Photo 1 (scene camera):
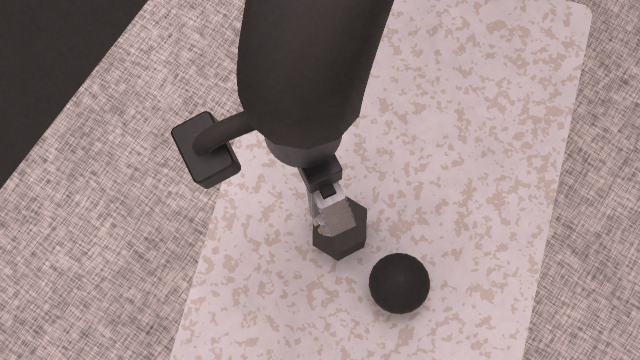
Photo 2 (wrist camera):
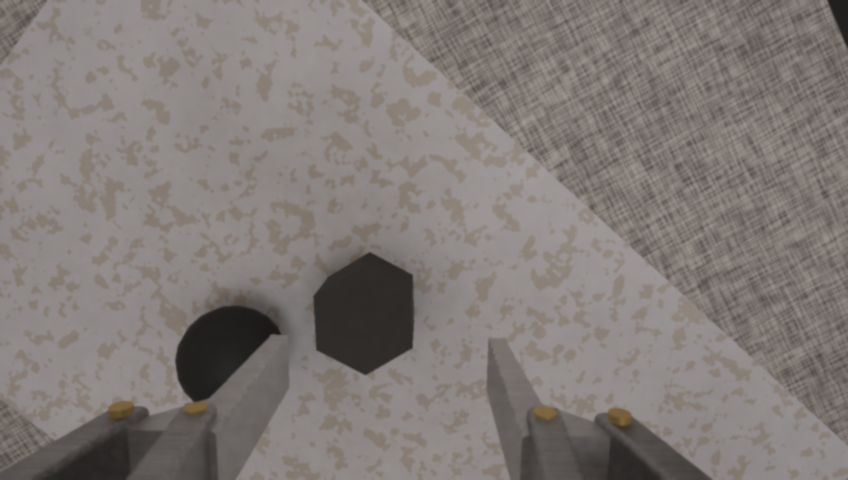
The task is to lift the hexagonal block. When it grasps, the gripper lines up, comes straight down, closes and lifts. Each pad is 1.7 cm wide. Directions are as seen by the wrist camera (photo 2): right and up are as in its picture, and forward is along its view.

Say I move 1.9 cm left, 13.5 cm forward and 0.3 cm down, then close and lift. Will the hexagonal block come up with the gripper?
Yes

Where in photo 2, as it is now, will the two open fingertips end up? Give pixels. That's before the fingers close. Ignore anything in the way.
(316, 311) and (424, 312)

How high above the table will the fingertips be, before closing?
2.6 cm

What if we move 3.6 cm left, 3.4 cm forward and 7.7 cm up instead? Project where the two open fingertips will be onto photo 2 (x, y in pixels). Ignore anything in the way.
(214, 128) and (378, 131)

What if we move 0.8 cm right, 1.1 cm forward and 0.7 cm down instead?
(323, 374) and (508, 376)

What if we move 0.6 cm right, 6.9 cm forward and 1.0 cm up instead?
(344, 302) and (483, 304)

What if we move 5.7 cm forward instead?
(323, 330) and (470, 332)

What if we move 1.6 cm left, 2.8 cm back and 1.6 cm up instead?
(195, 321) and (435, 325)

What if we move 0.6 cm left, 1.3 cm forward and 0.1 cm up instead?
(279, 349) and (462, 351)

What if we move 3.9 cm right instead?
(419, 361) and (617, 364)

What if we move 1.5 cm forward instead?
(300, 351) and (482, 354)
